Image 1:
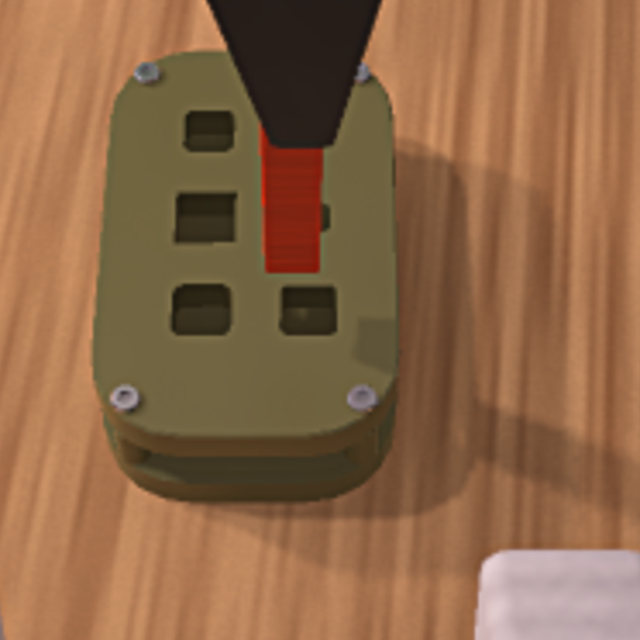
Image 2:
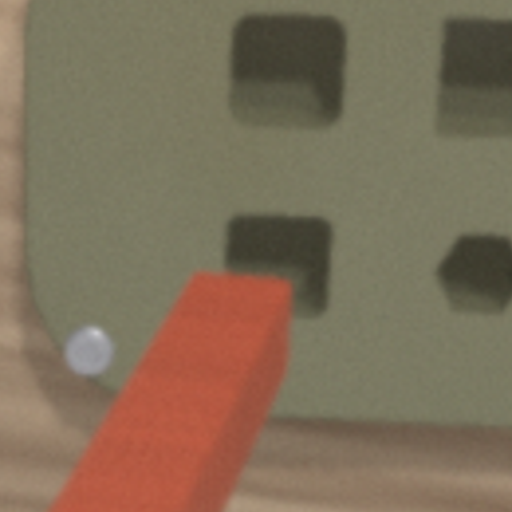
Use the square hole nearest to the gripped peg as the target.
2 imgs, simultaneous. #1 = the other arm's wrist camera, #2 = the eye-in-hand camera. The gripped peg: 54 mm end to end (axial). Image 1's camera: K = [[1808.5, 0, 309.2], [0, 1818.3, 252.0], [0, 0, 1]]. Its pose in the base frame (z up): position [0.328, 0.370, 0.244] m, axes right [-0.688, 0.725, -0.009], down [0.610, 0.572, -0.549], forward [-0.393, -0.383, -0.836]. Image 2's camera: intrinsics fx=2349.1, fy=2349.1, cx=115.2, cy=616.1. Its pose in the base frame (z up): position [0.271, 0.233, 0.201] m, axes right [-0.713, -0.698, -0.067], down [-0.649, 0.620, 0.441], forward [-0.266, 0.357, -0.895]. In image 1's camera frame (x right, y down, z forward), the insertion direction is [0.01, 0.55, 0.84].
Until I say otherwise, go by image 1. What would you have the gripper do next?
Swing the gripped peg's rear end 9.0° away from the viewer, pivoting on its tip. Move the gripped peg 2 mm to the right and 3 mm away from the viewer. Then guide it straight in.
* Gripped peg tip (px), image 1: x=292, y=248
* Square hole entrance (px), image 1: x=308, y=309
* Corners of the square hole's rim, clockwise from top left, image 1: x=280, y=285, x=337, y=285, x=337, y=335, x=279, y=335
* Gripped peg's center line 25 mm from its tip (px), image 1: x=292, y=163
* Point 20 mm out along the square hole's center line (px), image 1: x=307, y=232
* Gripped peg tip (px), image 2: x=239, y=324
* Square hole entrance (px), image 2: x=277, y=266
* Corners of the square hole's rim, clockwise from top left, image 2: x=226, y=213, x=333, y=217, x=327, y=319, x=222, y=314
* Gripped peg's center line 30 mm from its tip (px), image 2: x=151, y=491
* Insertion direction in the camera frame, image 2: [0.07, -0.44, 0.90]
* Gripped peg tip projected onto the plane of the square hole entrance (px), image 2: x=244, y=240
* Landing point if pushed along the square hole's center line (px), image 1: x=294, y=326
